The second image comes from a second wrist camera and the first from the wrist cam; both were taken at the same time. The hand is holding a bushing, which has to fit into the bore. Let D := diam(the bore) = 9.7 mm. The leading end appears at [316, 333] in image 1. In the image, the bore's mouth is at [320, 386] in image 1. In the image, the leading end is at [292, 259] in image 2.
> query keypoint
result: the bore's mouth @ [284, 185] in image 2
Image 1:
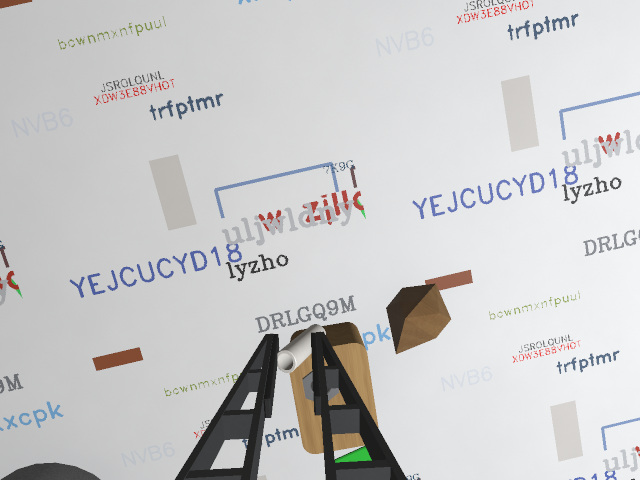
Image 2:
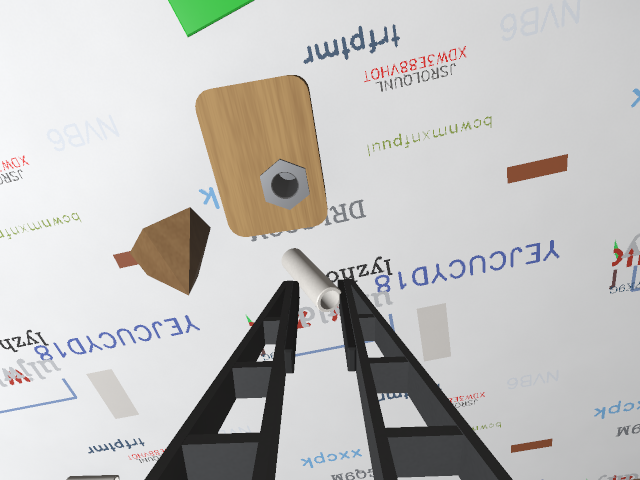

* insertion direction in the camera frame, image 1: [-0.05, -0.13, 0.99]
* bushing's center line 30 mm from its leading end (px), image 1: [287, 359]
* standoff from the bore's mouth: 4.2 mm
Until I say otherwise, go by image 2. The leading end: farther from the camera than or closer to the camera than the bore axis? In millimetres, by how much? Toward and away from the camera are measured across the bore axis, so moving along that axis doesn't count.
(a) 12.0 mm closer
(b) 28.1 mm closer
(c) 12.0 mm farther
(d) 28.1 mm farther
d
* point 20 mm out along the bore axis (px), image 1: [323, 409]
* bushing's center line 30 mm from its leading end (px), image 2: [327, 297]
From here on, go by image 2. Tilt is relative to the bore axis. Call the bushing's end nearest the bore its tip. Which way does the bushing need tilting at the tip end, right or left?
Right
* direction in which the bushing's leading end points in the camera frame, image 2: [-0.44, -0.38, 0.81]
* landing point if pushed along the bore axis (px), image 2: [293, 254]
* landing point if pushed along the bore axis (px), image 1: [316, 330]
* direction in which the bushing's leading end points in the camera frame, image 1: [0.38, -0.11, 0.92]
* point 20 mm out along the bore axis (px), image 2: [280, 202]
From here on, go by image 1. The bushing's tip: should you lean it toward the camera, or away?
toward
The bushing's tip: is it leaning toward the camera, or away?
away
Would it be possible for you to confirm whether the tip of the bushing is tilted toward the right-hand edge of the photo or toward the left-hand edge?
It is tilted toward the right-hand edge.
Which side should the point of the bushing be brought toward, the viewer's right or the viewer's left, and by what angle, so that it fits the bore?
The viewer's left, 25°
